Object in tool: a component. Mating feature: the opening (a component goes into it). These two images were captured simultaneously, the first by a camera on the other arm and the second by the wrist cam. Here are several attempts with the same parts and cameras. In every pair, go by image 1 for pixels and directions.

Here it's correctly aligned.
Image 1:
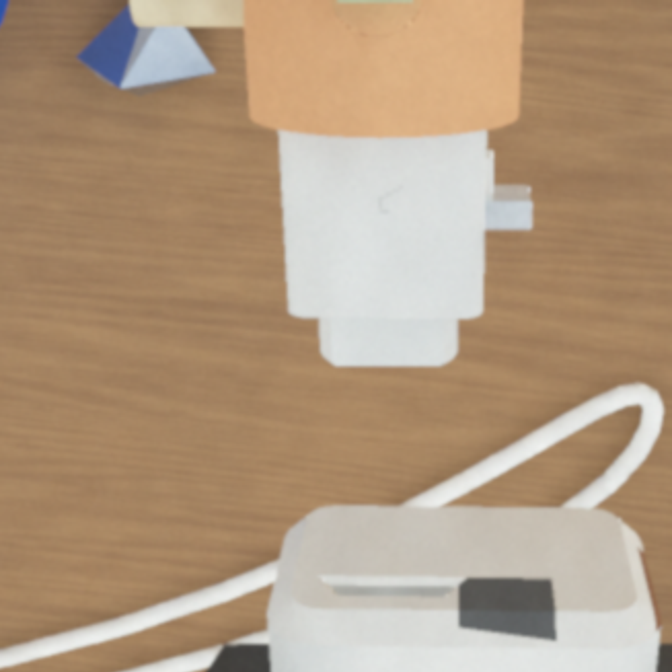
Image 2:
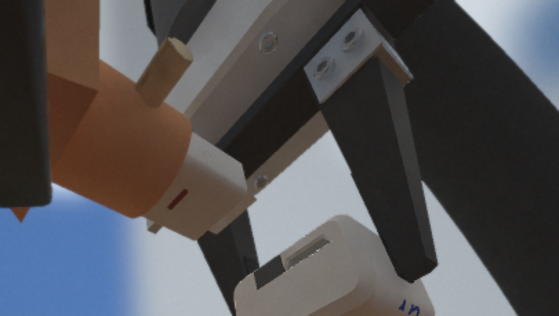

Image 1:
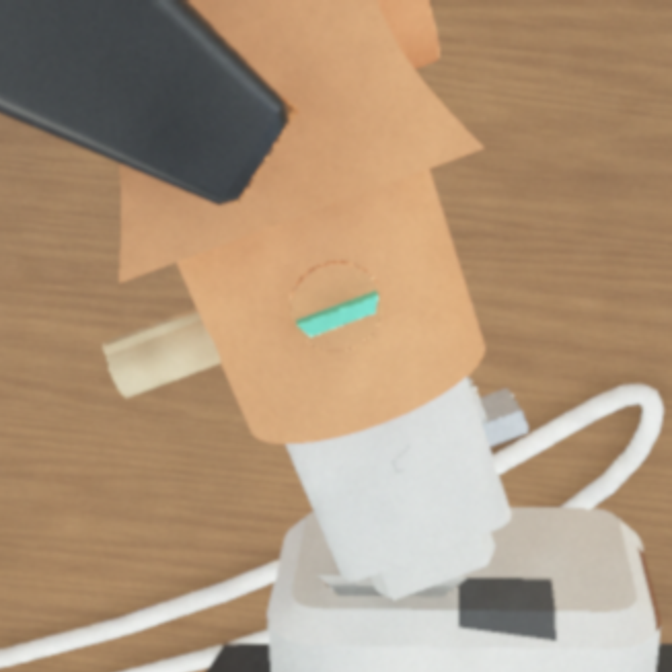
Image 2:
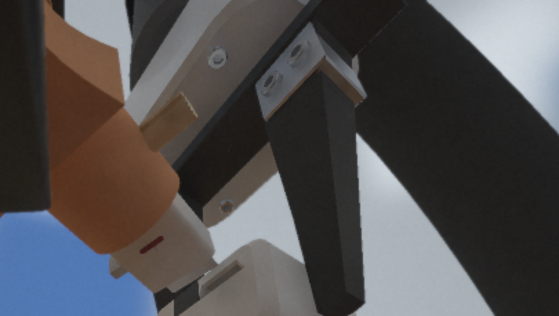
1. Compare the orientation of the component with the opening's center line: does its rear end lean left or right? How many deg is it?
17° left

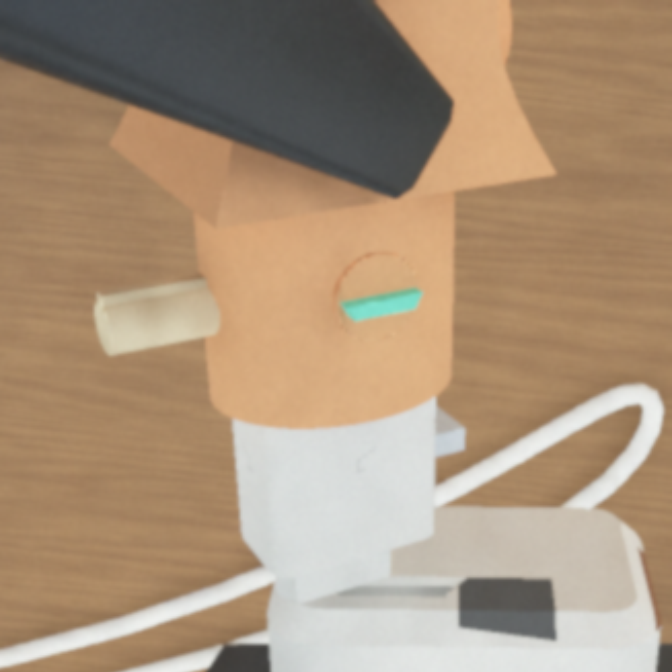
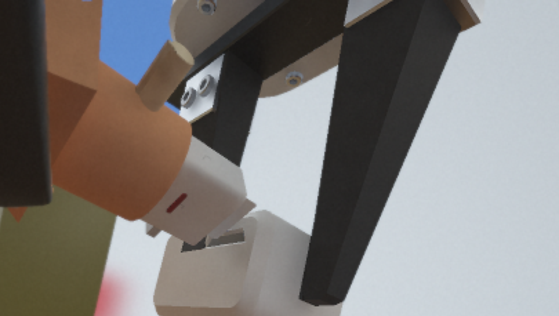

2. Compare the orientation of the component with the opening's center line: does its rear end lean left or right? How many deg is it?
0°

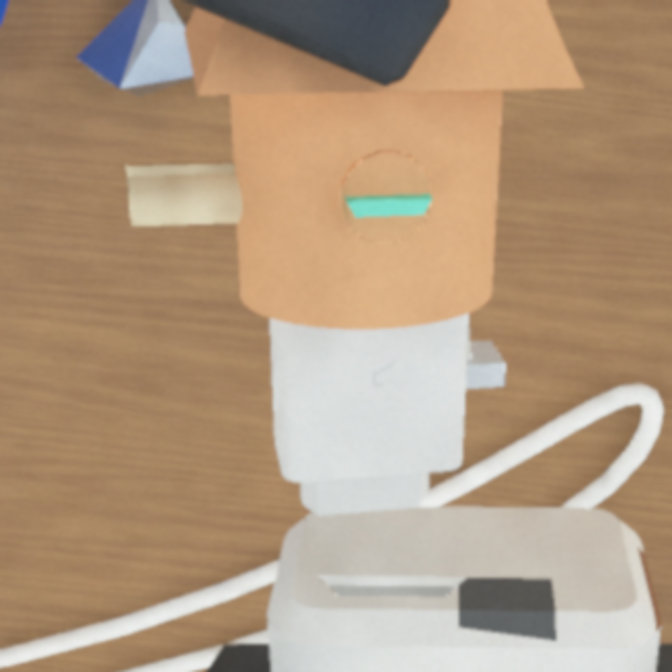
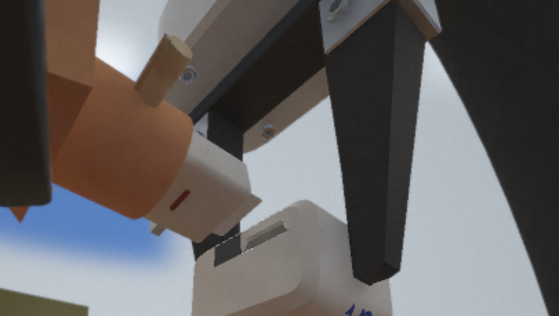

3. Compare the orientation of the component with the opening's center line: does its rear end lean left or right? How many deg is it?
1° right
